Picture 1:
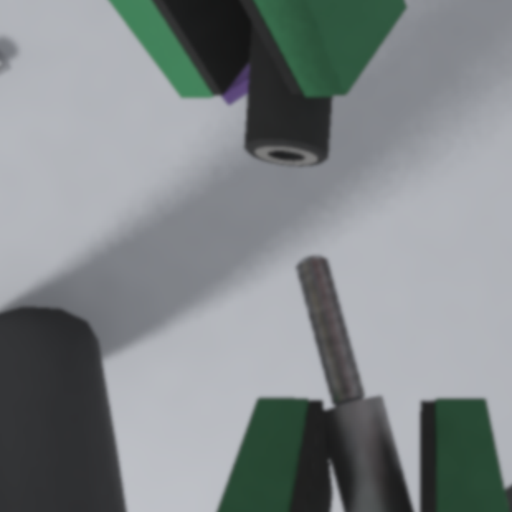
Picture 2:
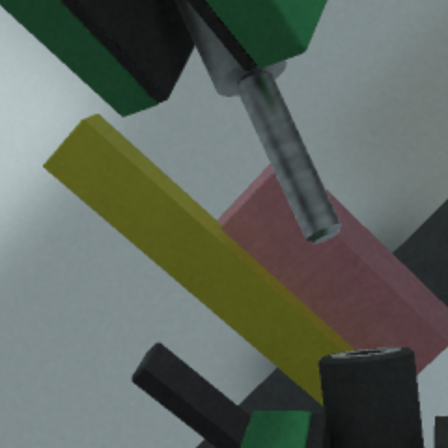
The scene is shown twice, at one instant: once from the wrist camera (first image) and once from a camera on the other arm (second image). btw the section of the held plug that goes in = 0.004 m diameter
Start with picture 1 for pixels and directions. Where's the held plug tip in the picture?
[310, 259]

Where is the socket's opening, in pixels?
[286, 155]

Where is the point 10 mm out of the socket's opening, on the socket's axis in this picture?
[280, 239]

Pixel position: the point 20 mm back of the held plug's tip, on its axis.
[354, 421]

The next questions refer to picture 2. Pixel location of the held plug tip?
[326, 237]

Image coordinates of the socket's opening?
[366, 352]

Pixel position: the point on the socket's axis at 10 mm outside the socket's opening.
[355, 254]

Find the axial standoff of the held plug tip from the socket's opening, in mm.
12.1

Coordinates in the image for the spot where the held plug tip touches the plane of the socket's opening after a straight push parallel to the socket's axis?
[339, 353]

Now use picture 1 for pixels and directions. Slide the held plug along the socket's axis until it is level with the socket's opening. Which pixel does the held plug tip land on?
[317, 158]

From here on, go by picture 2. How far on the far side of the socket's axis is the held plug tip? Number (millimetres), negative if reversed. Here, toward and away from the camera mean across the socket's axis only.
2.4

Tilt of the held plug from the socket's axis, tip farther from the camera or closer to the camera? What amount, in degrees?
7.8 degrees closer

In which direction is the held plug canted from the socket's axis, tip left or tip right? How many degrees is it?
18.4 degrees right

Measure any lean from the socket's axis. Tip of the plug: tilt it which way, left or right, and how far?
18.4° to the left
